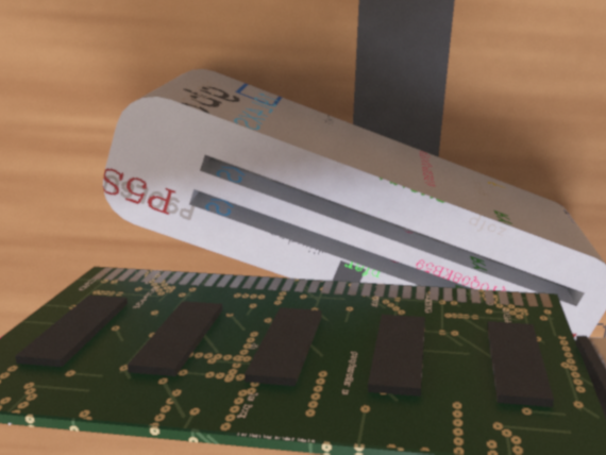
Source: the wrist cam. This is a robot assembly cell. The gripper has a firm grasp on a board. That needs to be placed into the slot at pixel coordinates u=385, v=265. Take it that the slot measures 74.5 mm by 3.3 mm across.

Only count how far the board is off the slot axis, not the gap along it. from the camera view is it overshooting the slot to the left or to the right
to the left
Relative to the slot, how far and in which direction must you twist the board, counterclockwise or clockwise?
Twist it 22.0° clockwise.
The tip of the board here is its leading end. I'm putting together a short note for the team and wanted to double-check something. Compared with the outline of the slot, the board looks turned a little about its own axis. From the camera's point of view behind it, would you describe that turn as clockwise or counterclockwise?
Counterclockwise
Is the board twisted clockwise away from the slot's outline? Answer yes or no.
No
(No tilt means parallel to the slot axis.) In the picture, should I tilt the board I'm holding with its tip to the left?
Yes
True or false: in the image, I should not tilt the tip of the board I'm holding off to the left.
False
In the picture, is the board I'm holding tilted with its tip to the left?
No
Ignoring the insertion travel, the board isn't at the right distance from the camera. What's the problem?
It's too close to the camera.
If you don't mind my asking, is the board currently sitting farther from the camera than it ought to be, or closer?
closer
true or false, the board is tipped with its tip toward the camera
false
